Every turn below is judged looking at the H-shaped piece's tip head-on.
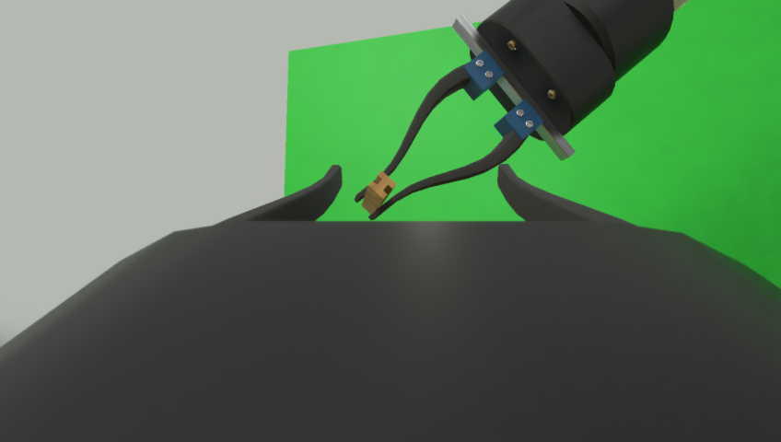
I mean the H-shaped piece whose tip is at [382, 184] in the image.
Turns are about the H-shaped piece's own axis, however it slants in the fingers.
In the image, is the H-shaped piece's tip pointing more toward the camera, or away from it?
toward
